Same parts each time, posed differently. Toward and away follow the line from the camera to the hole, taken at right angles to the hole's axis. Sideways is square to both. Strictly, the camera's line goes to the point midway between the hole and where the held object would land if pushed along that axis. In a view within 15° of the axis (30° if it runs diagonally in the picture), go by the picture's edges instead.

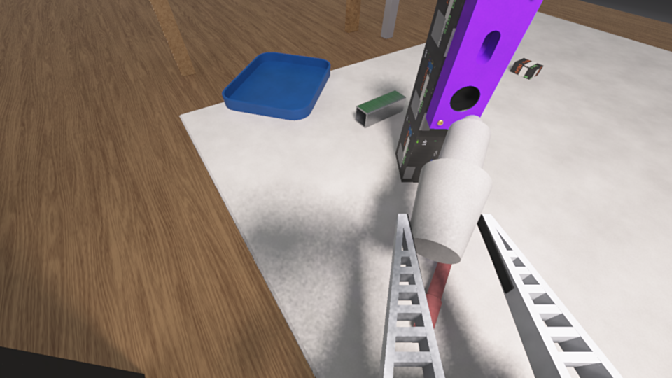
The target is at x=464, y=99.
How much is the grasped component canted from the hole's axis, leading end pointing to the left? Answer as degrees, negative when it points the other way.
-27
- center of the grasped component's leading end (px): x=472, y=122
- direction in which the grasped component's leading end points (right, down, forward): [0.43, -0.81, 0.41]

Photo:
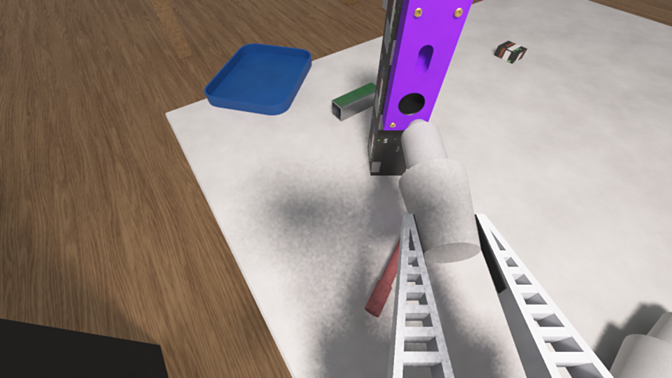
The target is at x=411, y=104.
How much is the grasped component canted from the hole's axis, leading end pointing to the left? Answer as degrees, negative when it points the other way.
0
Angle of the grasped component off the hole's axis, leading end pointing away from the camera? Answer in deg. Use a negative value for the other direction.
0
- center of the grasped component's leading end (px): x=417, y=126
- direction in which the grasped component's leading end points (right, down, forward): [0.00, -0.82, 0.58]

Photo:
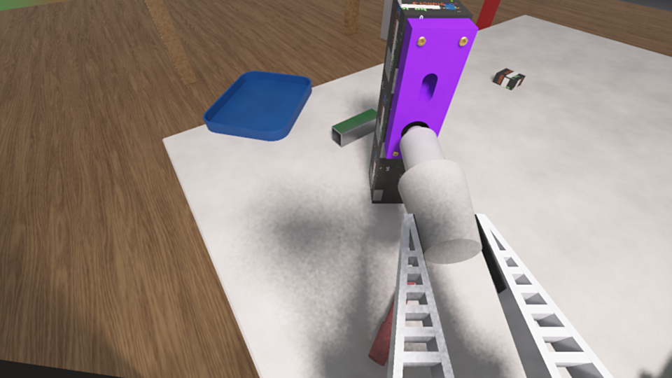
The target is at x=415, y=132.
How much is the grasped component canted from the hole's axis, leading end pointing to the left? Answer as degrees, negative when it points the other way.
0
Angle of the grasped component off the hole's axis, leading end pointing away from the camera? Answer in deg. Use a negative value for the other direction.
0
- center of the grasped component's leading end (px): x=415, y=132
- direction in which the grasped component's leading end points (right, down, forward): [0.00, -0.76, 0.64]

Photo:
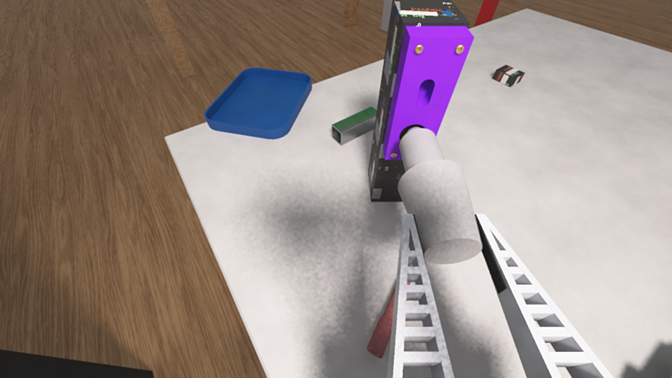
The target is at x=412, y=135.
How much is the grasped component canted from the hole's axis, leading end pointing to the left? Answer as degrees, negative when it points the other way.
1
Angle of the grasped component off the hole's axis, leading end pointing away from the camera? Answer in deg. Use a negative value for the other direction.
2
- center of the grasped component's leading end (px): x=414, y=134
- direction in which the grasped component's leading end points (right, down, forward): [0.00, -0.76, 0.65]

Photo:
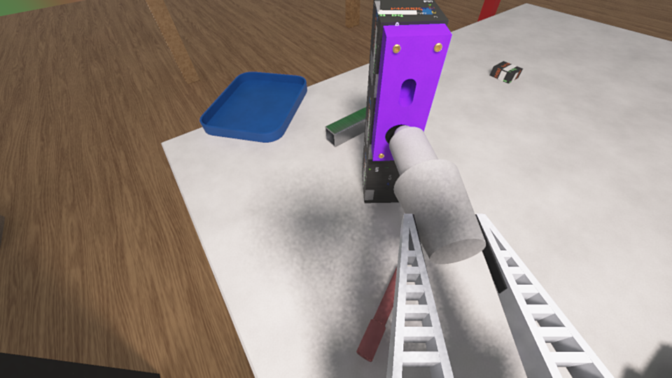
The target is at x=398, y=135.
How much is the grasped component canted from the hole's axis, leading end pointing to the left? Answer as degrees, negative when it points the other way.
7
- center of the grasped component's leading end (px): x=402, y=132
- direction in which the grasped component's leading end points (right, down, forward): [-0.13, -0.77, 0.63]

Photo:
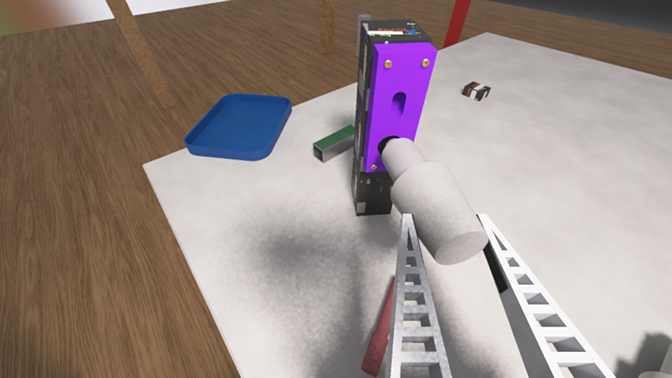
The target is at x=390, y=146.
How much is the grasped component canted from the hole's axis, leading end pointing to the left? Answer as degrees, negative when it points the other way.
8
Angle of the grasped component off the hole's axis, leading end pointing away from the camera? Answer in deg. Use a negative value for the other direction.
1
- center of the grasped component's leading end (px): x=393, y=145
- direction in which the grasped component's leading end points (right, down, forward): [-0.19, -0.66, 0.73]

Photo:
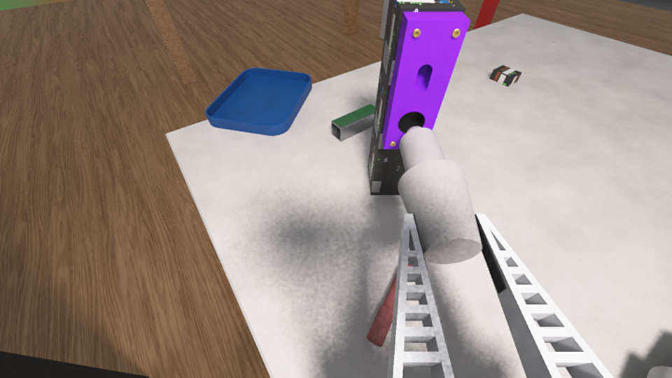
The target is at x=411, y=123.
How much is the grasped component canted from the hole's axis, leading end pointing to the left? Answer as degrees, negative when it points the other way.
0
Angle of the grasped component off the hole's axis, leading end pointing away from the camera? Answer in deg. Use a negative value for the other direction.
0
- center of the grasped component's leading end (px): x=414, y=133
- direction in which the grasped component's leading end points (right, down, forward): [0.00, -0.76, 0.65]

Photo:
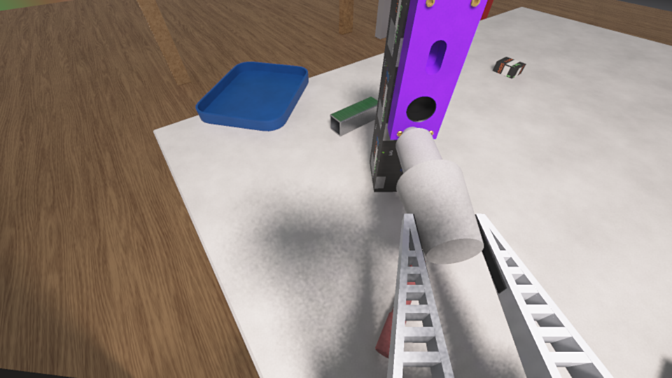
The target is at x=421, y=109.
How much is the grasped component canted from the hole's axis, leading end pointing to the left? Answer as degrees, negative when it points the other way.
1
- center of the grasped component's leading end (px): x=410, y=133
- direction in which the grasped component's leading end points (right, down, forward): [-0.04, -0.76, 0.65]
